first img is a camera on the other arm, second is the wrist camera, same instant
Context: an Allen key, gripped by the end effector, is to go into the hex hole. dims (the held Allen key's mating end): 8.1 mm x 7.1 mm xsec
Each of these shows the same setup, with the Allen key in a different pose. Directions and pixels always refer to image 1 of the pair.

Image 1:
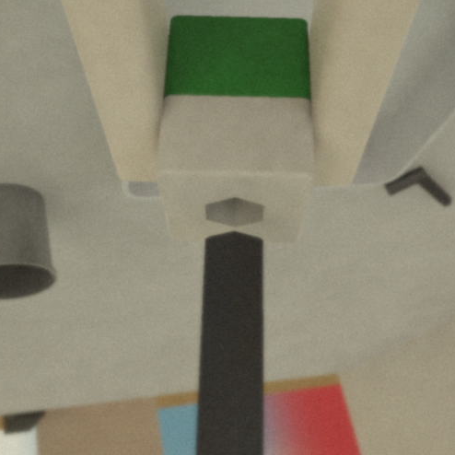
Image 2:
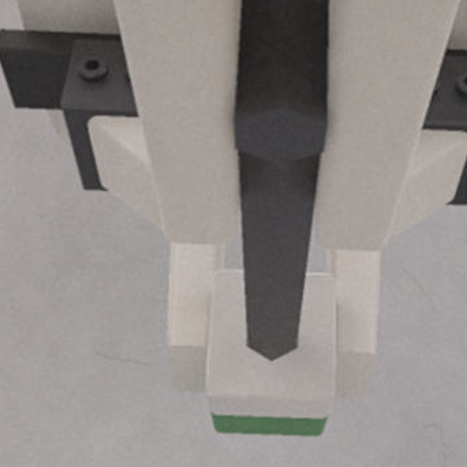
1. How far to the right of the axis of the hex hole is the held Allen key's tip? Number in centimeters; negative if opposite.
0.0

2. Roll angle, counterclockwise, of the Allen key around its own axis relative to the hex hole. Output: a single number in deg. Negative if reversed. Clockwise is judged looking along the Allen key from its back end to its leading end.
0

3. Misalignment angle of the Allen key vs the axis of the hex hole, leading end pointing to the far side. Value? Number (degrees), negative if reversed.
0

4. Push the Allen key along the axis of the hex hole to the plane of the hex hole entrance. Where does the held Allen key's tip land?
(234, 212)

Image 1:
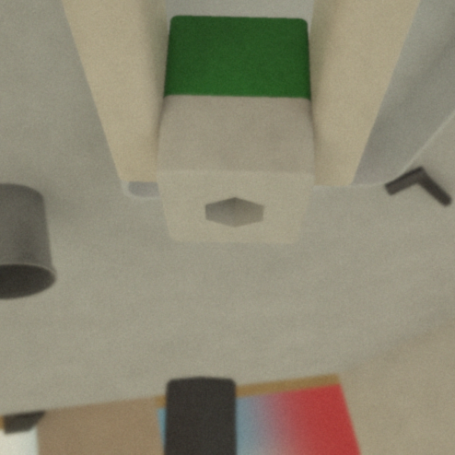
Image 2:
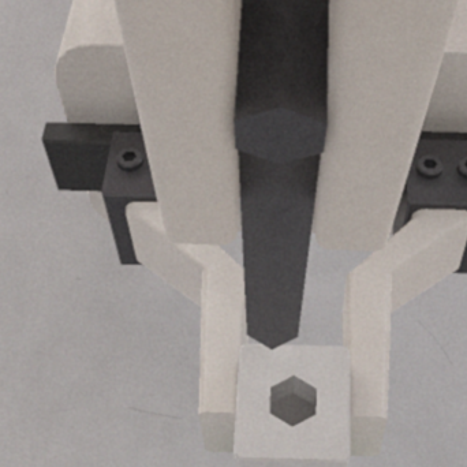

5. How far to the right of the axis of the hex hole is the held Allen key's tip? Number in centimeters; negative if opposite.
-0.3

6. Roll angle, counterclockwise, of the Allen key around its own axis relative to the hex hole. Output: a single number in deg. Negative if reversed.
0

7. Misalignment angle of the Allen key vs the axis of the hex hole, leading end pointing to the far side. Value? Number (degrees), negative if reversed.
-2

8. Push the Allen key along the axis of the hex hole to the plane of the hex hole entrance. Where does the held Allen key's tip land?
(210, 195)

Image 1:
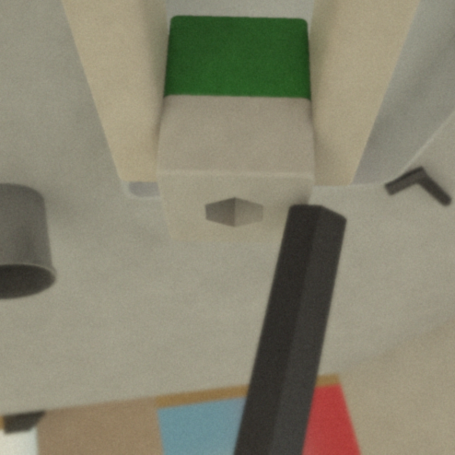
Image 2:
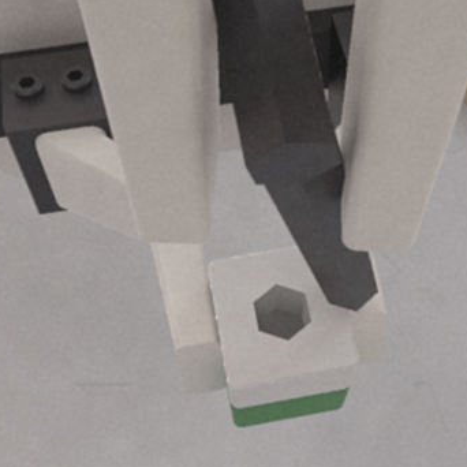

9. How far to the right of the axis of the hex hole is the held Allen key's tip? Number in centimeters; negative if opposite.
1.0

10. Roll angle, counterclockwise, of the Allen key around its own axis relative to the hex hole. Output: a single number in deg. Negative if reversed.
0

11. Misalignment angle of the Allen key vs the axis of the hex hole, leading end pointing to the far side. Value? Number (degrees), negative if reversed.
-5

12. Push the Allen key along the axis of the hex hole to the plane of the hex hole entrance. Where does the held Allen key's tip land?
(316, 208)

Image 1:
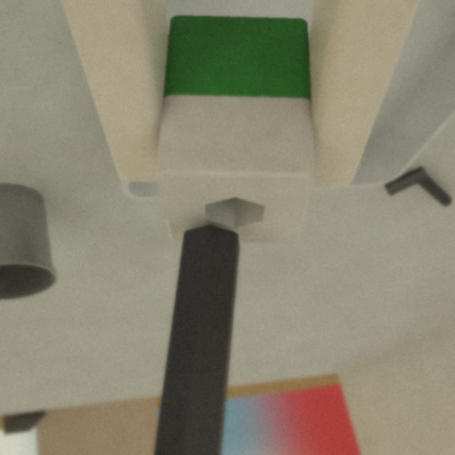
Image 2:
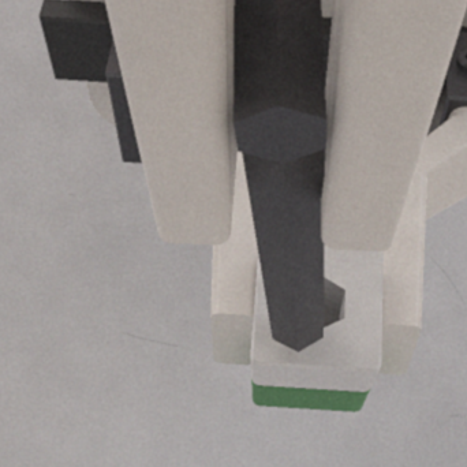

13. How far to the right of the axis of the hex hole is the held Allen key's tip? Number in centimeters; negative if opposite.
-0.3

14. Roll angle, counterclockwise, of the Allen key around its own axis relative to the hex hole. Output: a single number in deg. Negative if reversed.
5

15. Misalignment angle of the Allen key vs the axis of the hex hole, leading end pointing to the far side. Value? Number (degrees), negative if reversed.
0

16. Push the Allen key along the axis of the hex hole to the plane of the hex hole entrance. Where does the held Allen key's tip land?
(213, 226)

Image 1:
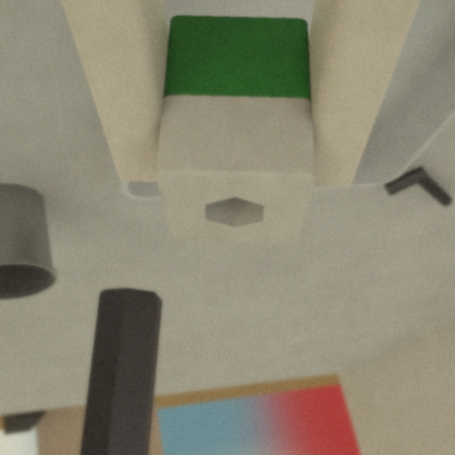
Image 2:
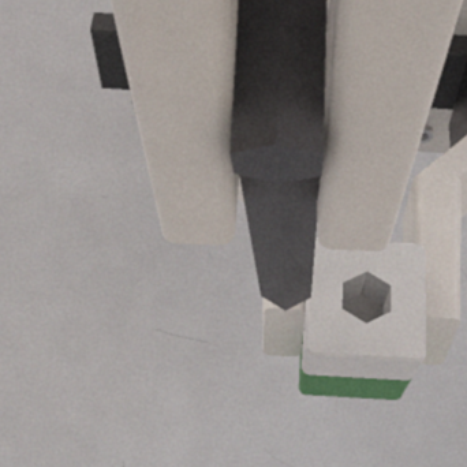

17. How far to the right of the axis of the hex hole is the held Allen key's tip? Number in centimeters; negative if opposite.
-1.2

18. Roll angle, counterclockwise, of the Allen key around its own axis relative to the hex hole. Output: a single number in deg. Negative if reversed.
1

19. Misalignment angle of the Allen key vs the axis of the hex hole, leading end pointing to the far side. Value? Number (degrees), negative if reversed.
-9

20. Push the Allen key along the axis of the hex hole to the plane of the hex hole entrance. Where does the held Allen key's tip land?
(139, 219)
